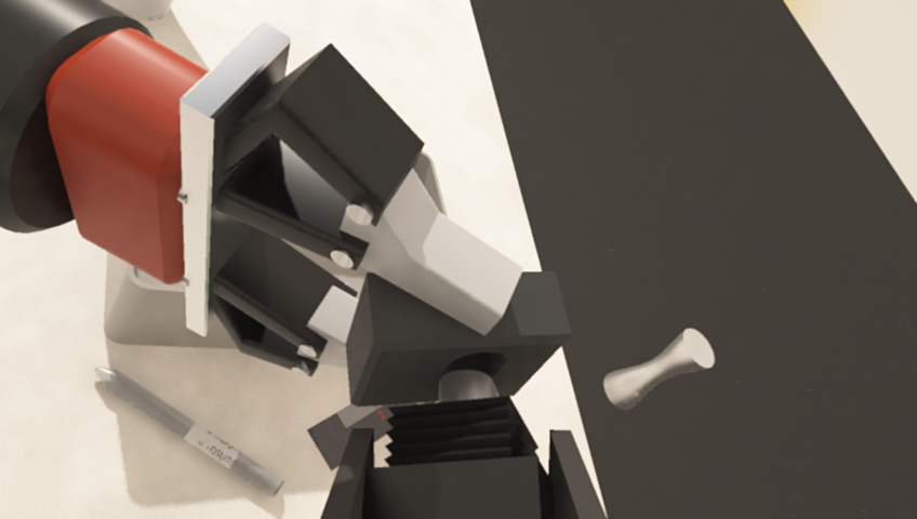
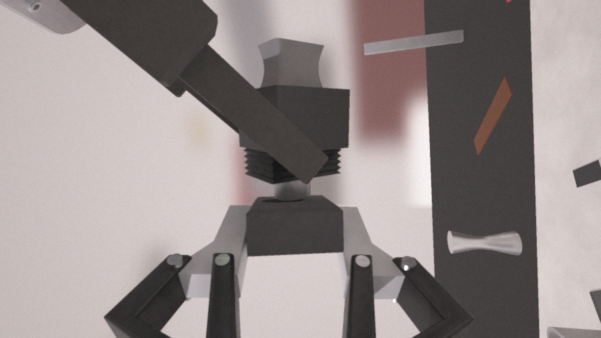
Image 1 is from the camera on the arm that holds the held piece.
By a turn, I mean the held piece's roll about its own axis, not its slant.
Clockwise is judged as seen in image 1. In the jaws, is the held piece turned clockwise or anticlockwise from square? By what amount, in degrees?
anticlockwise, 16°
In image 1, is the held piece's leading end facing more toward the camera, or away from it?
away
